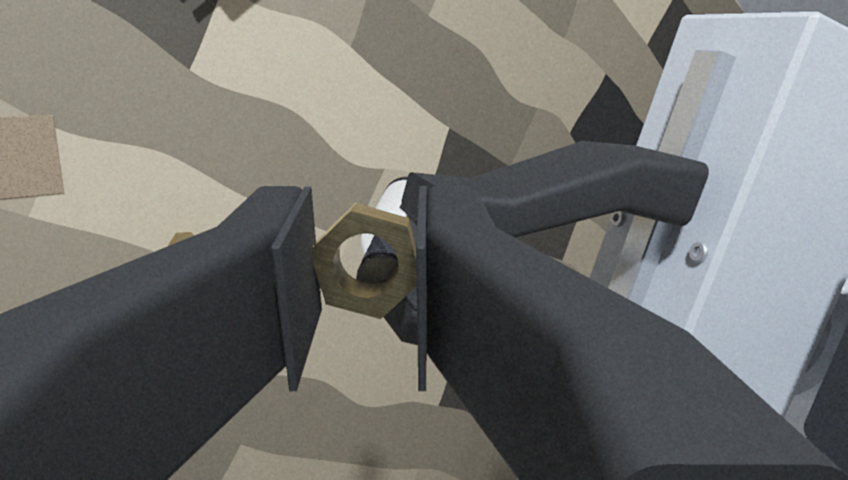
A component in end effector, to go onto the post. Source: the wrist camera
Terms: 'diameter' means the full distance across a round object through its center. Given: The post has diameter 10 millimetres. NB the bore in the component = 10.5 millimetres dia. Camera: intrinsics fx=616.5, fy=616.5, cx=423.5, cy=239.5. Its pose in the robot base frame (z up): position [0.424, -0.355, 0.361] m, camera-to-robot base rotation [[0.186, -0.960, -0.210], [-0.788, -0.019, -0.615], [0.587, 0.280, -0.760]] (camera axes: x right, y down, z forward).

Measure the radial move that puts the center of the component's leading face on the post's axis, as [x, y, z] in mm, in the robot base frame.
[-5.5, -2.3, 1.7]
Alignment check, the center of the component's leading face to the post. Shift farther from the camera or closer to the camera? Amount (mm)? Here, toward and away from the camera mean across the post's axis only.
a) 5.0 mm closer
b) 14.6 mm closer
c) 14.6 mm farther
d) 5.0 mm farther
d
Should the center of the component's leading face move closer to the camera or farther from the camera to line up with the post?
farther
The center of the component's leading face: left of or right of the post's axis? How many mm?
left, 3.7 mm
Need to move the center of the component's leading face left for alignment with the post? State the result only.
no
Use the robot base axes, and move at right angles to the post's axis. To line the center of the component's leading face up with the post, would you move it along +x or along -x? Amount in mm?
-x, 5.5 mm
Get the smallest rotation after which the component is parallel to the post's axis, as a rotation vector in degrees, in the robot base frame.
[-1, 0, 0]
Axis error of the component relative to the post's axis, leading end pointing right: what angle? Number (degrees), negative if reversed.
-1
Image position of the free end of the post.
[382, 281]
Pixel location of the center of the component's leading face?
[370, 253]
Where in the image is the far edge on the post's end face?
[373, 305]
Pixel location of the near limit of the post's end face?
[390, 257]
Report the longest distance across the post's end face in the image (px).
53 px
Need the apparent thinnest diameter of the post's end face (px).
51 px
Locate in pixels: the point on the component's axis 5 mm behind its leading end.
[367, 260]
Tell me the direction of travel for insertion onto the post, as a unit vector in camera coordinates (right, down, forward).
[0.01, -0.21, 0.98]
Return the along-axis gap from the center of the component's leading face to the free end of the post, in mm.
3.0 mm
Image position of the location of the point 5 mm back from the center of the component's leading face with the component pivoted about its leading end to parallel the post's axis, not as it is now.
[367, 260]
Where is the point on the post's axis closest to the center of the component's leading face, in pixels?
[380, 286]
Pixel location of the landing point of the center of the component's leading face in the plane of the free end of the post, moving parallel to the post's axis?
[371, 249]
